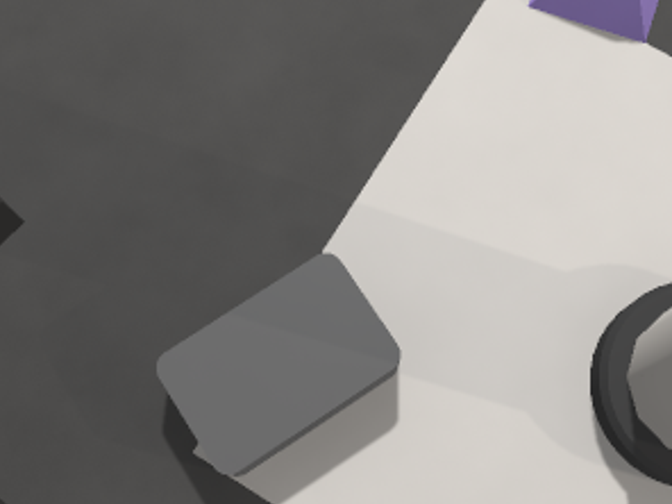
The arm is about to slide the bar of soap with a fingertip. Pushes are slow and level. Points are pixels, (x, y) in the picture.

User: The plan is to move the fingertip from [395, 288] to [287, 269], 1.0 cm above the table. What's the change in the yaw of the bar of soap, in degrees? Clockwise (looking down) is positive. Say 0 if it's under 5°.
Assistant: -34
